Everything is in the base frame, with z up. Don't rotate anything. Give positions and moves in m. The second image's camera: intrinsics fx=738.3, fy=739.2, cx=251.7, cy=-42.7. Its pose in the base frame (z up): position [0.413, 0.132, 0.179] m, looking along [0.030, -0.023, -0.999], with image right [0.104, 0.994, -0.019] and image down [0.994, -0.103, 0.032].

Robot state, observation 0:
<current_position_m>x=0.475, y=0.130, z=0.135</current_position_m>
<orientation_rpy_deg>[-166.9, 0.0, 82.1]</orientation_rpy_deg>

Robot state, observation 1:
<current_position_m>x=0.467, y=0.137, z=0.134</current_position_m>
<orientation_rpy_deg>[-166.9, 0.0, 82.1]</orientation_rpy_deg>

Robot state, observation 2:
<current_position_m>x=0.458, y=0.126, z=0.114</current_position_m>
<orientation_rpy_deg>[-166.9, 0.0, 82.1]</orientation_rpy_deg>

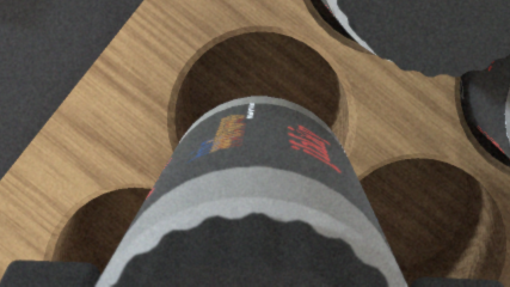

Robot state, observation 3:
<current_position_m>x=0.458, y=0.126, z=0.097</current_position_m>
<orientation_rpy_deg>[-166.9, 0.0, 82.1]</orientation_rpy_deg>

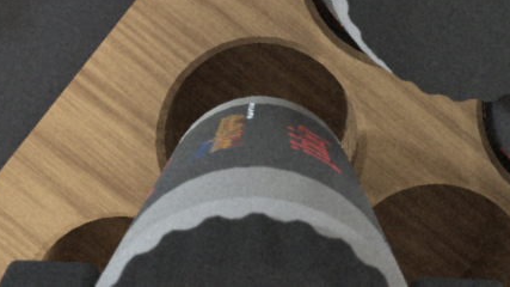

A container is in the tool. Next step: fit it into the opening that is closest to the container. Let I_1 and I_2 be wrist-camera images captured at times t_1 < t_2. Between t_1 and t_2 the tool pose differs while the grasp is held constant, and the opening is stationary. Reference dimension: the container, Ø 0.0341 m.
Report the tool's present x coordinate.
0.458 m
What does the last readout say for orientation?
[-166.9, 0.0, 82.1]
